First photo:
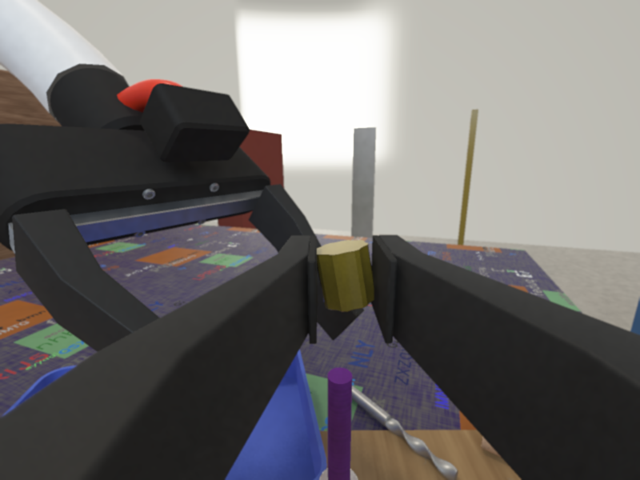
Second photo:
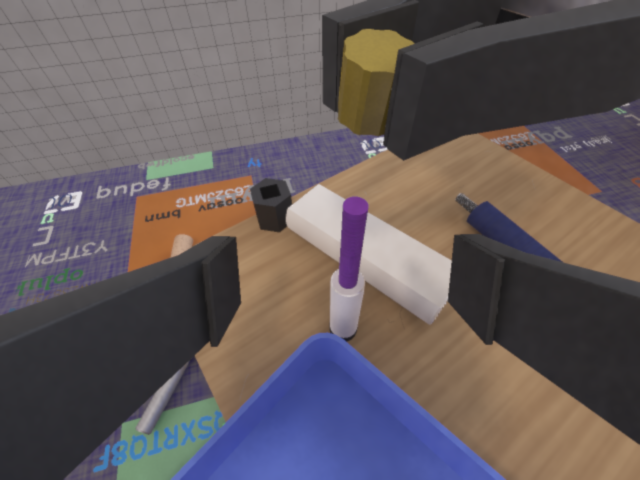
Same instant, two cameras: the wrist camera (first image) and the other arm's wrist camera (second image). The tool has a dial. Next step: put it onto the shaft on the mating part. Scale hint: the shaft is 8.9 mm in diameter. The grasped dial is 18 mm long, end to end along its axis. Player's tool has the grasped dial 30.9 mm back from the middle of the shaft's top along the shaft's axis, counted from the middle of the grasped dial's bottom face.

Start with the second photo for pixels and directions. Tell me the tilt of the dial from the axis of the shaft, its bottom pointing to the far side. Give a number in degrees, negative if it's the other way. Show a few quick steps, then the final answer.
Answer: If it were straight, the dial would be seen about 60° from end-on
It's seen about 51° from end-on
Its top leans 60 - 51 = 9° to the near side, so its bottom points to the far side
So: 9
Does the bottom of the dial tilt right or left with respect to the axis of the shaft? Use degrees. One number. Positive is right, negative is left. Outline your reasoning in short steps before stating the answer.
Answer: Bottom at (367, 115)
10 mm back along its center line: (374, 81)
If it were straight, that would be at (371, 78)
The difference has a component of 3.1 px right
At about 4.07 px/mm, that's 3.1 / 4.07 = 0.8 mm
Its top leans asin(0.8 / 10) = 5° that way, so its bottom points left
So: -5
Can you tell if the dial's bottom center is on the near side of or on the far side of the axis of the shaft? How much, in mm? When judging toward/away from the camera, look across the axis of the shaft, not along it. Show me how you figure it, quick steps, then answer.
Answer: The second photo: bottom at (367, 115), shaft at (355, 205)
The first photo: bottom at (349, 300), shaft at (339, 375)
Let g be the gap along the axis, d the offset away from the second photo's camera, and s the offset to the right in the second photo
s ≈ 0.7 mm
In the second photo it looks 24.7 mm out along the axis: 0.7 g + 0.71 d = 24.7
In the first photo it looks 22.3 mm out along the axis: 0.79 g - 0.4 d - 0.47 s = 22.3
Solving: g = 30.9 mm, d = 4.4 mm
So: far side, 4.4 mm
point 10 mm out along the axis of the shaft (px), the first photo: (340, 350)
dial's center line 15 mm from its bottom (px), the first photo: (342, 255)
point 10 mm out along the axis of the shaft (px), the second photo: (357, 183)
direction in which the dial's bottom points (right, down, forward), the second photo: [-0.04, 0.48, 0.88]
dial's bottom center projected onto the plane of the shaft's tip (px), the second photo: (358, 196)
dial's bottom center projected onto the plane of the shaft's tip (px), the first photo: (348, 382)
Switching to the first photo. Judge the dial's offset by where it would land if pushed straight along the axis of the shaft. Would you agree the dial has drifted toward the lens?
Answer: Yes
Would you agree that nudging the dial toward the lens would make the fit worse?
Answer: Yes
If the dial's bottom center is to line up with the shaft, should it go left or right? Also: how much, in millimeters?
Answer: left, 2.9 mm
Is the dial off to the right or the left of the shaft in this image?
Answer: The right
